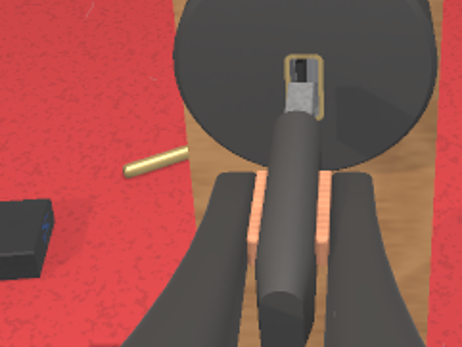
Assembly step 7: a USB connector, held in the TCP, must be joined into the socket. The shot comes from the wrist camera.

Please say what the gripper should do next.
It's lined up and straight, so slide it straight in.
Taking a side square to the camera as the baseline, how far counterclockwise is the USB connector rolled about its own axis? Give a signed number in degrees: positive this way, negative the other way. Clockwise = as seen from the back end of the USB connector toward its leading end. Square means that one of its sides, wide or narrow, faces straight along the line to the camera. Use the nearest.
6
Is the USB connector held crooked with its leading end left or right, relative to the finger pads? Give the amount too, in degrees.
0 degrees
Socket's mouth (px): (304,88)
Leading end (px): (302,110)
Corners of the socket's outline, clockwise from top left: (289,58), (317,58), (319,116), (291,116)
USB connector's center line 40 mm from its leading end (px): (286,274)
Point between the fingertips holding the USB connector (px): (294,182)
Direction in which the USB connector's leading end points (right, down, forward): [0.00, -0.46, 0.89]
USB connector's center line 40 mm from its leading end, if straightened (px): (287,274)
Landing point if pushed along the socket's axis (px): (304,88)
